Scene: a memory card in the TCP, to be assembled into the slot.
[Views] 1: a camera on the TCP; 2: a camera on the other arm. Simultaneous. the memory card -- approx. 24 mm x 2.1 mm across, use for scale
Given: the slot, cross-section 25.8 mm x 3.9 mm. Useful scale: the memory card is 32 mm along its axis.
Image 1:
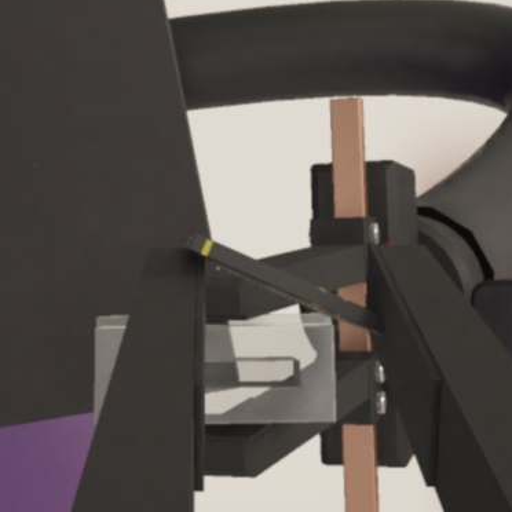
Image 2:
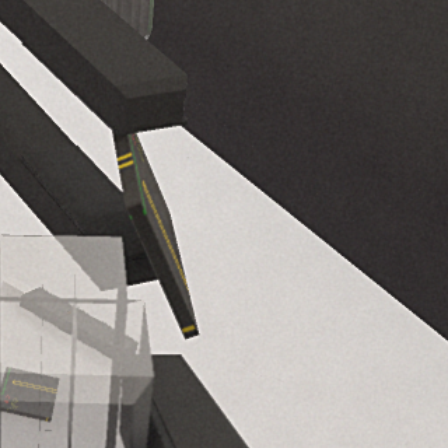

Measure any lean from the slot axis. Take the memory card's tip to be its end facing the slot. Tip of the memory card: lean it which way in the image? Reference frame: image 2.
Left
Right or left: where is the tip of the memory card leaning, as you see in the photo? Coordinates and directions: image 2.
right
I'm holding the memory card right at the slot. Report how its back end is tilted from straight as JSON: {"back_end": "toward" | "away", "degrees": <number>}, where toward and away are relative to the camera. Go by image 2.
{"back_end": "toward", "degrees": 3}
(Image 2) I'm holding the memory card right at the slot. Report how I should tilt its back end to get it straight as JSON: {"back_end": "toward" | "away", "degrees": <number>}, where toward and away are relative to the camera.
{"back_end": "away", "degrees": 3}
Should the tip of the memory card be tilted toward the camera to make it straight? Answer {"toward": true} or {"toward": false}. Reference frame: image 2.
{"toward": true}
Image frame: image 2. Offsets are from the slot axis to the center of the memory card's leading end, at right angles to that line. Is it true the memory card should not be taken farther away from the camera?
No
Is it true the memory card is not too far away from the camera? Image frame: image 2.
Yes
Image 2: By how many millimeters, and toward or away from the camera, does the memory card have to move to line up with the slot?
5 mm away from the camera.
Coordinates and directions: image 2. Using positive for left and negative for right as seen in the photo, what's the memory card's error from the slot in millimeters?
-15 mm
